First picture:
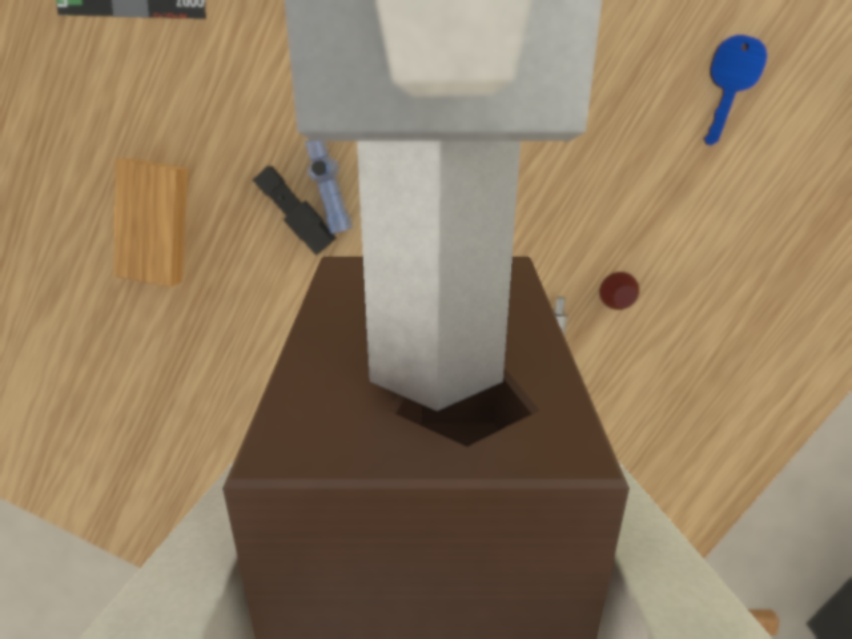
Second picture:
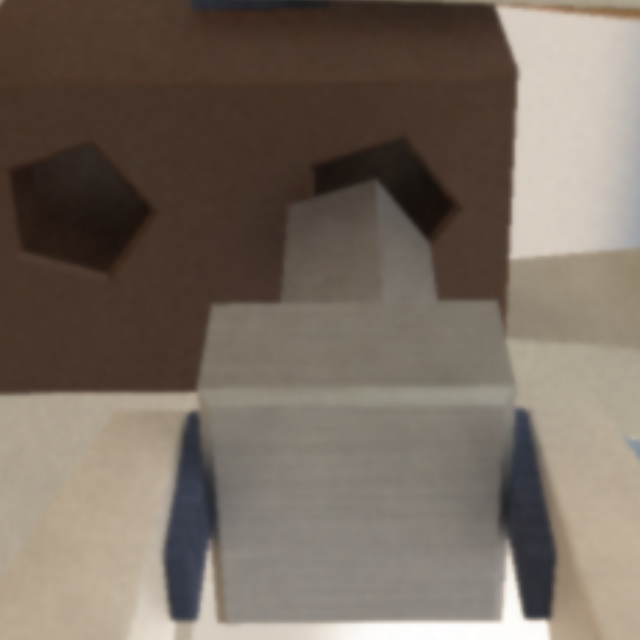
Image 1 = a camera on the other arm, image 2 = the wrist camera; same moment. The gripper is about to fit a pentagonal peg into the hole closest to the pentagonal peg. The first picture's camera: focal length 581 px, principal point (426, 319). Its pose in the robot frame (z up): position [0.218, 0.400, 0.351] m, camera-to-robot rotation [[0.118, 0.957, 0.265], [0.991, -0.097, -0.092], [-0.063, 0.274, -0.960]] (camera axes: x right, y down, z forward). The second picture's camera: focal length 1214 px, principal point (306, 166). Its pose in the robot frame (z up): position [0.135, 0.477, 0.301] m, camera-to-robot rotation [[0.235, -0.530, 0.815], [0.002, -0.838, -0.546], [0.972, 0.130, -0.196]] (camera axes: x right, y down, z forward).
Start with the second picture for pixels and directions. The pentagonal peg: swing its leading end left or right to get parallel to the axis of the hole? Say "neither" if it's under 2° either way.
neither
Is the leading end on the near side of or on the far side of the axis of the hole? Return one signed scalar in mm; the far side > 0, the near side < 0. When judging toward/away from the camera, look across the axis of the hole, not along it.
3.3
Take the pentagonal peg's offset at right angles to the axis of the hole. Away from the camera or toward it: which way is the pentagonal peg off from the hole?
away
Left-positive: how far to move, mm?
-3.0 mm
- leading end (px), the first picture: (435, 369)
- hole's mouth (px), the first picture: (462, 396)
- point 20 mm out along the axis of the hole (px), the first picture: (467, 248)
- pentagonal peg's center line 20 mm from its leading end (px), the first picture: (437, 221)
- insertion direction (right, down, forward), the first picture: [0.00, 0.88, 0.47]
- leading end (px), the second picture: (352, 244)
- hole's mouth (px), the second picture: (377, 209)
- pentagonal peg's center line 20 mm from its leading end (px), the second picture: (354, 342)
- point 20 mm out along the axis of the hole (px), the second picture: (382, 302)
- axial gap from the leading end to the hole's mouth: 2.2 mm
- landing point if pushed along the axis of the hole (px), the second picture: (352, 235)
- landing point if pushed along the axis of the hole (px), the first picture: (435, 383)
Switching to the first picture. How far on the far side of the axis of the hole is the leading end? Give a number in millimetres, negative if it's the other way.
2.8
